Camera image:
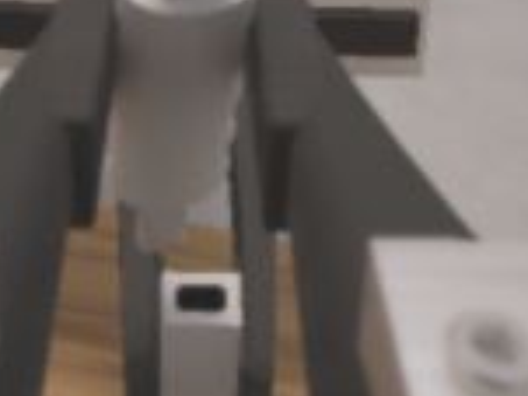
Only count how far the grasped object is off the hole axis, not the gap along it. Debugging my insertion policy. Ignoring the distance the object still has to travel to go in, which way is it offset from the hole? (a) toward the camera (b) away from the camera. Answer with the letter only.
b
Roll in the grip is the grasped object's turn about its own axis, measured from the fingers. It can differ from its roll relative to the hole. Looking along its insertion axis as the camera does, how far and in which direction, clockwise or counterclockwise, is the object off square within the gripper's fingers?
It's 23° counterclockwise off square in the fingers.
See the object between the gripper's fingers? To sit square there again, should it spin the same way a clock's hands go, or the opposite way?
It should spin the same way as a clock's hands, by 23°.
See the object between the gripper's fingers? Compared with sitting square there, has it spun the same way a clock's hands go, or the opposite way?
It has spun the opposite way to a clock's hands, by 23°.
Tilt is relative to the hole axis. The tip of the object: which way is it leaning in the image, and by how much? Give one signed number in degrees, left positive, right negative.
4°
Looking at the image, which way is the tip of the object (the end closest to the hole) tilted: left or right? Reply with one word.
left
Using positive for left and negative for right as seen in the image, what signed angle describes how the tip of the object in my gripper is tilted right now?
4°
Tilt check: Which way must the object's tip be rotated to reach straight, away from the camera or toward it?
The tip must be rotated 5° toward the camera.
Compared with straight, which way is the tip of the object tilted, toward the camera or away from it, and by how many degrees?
Away from the camera, 5°
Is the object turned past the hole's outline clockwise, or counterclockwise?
counterclockwise
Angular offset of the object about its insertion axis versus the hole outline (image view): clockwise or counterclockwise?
counterclockwise
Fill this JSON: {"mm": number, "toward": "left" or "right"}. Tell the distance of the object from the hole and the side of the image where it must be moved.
{"mm": 6.5, "toward": "right"}
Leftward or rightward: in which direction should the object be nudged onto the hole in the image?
Rightward
